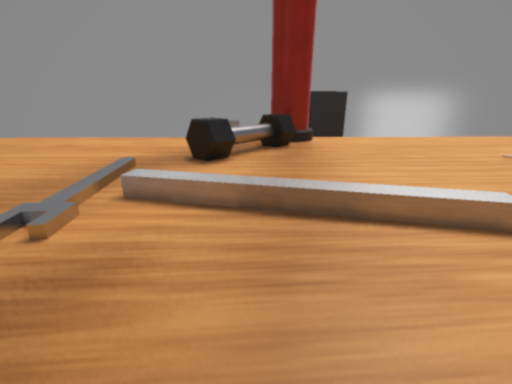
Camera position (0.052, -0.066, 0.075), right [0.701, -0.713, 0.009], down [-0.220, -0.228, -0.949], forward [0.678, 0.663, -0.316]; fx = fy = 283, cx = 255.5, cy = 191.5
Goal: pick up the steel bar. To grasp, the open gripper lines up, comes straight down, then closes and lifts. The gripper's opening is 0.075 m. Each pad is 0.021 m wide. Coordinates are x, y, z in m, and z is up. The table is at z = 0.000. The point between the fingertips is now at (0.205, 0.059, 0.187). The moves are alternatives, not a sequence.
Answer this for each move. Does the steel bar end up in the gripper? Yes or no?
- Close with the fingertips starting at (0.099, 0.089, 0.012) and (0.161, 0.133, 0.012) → No
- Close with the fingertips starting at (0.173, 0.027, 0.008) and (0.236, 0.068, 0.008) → Yes
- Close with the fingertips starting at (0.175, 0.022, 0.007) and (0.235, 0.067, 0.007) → Yes
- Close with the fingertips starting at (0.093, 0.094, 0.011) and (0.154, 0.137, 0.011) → No
